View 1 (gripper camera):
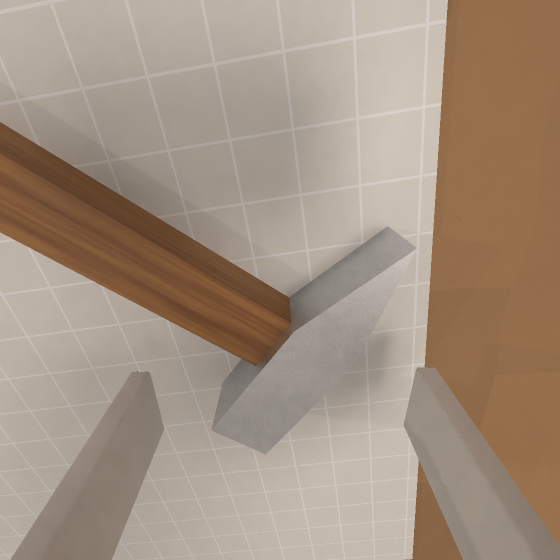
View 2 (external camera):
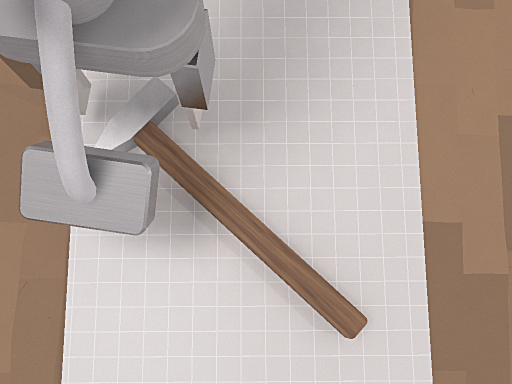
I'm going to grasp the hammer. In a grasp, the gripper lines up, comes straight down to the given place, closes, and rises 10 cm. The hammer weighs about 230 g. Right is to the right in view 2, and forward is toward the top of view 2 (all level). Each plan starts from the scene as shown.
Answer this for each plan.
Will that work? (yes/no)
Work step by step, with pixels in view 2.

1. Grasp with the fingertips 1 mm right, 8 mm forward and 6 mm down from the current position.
Open fingertips: [93, 92] and [196, 105]
Their height above the table: 13 mm
Way in: clear.
The fingers overlap it by 7 mm from their tips.
Width at the pads: 33 mm
Once gripped, the pads press on it head-on.
Weight: about 230 g
Center of mass: [152, 135], 25 mm horizontally from the middle of where it's gripped
The pads can hold that.
Answer: yes

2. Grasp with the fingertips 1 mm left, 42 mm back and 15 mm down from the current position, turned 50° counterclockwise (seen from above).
Open fingertips: [101, 205] and [181, 136]
Their height above the table: 4 mm
Way in: clear.
The fingers overlap it by 11 mm from their tips.
Width at the pads: 21 mm
Once gripped, the pads press on it head-on.
Weight: about 230 g
Center of mass: [152, 135], 13 mm horizontally from the middle of where it's gripped
The pads can hold that.
Answer: yes
